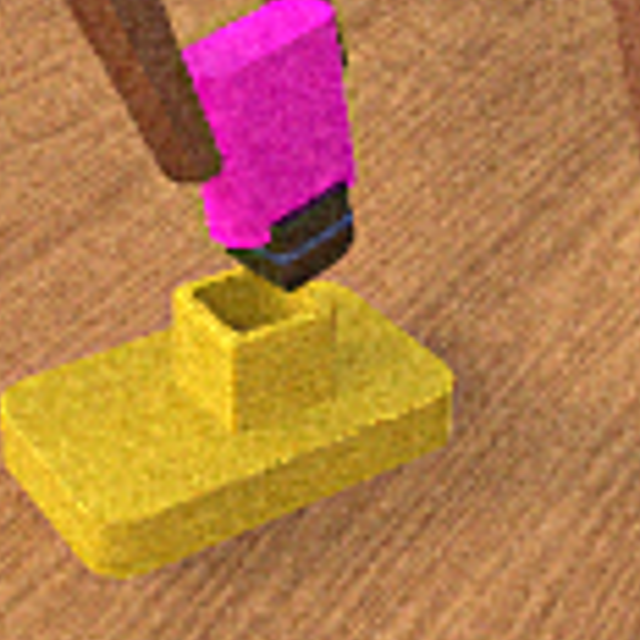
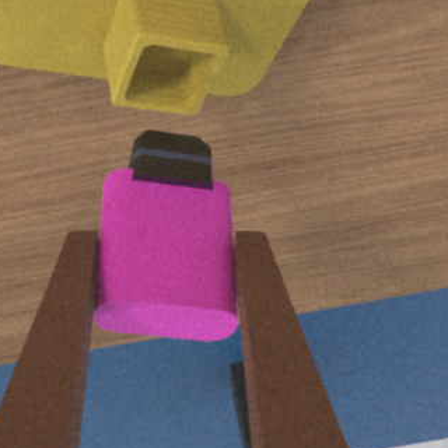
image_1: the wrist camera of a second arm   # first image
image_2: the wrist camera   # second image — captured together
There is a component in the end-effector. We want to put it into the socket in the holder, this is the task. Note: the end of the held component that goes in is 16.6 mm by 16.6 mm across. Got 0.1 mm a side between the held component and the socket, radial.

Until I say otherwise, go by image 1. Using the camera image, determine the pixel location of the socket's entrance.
(253, 298)
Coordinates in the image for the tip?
(293, 260)
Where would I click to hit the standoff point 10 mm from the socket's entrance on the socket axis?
(253, 247)
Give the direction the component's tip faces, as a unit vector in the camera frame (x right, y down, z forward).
[0.14, 0.89, 0.44]
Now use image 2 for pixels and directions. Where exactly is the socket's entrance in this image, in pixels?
(169, 78)
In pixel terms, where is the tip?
(167, 153)
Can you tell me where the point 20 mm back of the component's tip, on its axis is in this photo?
(166, 225)
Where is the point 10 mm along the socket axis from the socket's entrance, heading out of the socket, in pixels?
(176, 112)
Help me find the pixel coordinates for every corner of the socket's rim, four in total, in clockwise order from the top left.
(144, 43), (219, 55), (191, 109), (122, 100)
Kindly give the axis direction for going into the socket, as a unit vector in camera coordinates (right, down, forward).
[-0.14, -0.86, 0.49]
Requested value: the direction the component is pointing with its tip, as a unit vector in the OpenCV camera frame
[0.01, -0.83, 0.56]
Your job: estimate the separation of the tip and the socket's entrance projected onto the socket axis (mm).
12.4
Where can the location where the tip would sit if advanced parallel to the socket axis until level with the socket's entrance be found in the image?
(159, 111)
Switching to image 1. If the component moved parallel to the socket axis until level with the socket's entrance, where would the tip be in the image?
(292, 324)
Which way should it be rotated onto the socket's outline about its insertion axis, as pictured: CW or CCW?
CW
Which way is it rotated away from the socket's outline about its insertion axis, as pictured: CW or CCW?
CCW
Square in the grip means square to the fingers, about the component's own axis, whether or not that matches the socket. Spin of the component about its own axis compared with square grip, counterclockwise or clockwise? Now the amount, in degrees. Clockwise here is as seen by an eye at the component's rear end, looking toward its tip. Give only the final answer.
11 degrees clockwise
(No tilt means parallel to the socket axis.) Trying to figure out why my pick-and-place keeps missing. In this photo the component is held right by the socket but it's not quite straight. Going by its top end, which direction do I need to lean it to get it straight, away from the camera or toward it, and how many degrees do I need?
Away from the camera, 5°
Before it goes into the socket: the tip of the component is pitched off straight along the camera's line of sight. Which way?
Away from the lens
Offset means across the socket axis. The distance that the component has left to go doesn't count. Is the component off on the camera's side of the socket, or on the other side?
the camera's side
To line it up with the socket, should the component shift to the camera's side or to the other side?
the other side
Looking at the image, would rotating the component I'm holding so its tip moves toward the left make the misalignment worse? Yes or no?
No
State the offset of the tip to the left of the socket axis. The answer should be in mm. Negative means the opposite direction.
-6.6
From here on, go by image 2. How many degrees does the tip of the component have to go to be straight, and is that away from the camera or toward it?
5°, toward the camera
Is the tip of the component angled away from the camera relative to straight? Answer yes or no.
yes
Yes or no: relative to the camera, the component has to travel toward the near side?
Yes
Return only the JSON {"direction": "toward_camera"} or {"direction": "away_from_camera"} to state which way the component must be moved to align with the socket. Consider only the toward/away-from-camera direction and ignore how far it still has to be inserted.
{"direction": "toward_camera"}
